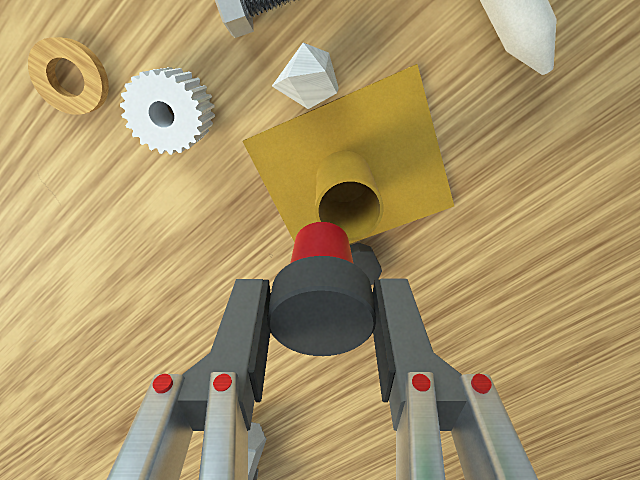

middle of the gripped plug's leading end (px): [321, 243]
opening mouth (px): [349, 210]
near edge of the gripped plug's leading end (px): [319, 221]
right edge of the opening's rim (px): [380, 208]
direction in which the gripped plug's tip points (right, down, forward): [0.01, -0.62, 0.78]
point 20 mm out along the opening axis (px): [352, 232]
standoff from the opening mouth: 10 mm
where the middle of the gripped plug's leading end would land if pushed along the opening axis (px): [321, 233]
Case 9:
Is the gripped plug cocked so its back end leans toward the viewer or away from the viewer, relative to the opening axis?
away
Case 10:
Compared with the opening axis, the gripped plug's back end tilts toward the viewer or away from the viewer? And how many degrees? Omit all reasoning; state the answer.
away, 10.1°
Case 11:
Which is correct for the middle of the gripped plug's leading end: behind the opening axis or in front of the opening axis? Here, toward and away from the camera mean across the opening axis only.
behind
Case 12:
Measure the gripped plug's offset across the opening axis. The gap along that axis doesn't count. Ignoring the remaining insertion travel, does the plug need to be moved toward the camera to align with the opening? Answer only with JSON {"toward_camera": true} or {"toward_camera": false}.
{"toward_camera": true}
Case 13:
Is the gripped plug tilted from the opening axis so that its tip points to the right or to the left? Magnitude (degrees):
right, 1.1°
